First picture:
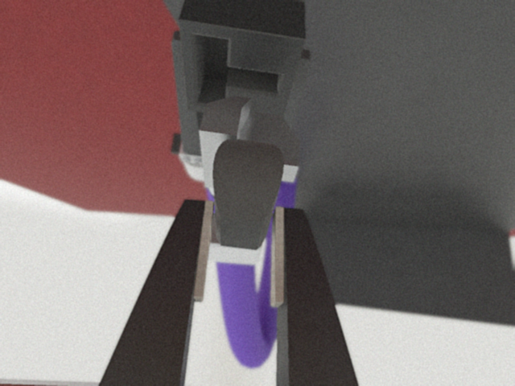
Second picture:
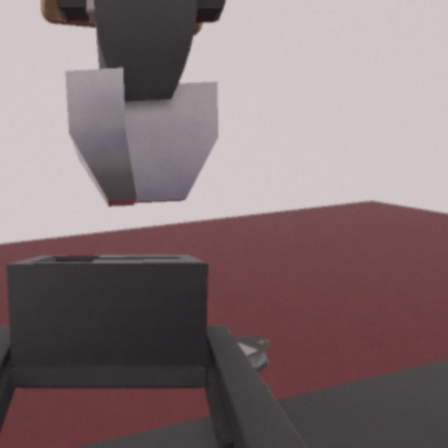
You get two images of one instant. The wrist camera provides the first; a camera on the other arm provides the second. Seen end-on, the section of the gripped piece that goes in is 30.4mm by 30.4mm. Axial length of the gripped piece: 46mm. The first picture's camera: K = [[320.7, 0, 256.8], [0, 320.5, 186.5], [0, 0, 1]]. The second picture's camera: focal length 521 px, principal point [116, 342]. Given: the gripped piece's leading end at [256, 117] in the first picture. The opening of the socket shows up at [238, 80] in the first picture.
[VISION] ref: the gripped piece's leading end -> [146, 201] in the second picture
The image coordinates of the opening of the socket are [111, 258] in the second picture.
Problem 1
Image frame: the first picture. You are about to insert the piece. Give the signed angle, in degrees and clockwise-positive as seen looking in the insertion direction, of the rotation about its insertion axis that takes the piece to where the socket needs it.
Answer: +2.4°
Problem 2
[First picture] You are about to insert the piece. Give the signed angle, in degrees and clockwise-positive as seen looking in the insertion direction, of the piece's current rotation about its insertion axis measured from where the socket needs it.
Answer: -2.4°
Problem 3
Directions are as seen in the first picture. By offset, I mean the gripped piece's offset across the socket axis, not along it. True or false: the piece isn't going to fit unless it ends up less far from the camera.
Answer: True
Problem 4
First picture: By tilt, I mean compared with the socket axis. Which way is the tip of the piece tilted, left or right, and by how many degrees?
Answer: Right, 2.3 degrees
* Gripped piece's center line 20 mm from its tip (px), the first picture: [250, 161]
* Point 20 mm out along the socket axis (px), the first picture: [232, 121]
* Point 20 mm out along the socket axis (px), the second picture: [110, 169]
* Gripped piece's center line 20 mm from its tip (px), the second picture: [143, 105]
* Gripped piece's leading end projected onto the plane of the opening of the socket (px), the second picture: [146, 259]
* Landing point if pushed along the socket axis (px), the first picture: [258, 92]
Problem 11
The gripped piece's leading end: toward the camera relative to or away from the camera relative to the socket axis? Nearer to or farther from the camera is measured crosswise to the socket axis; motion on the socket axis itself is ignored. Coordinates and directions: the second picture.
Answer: Toward
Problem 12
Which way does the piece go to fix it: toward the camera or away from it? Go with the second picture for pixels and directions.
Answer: Away from the camera, 4.7 mm.
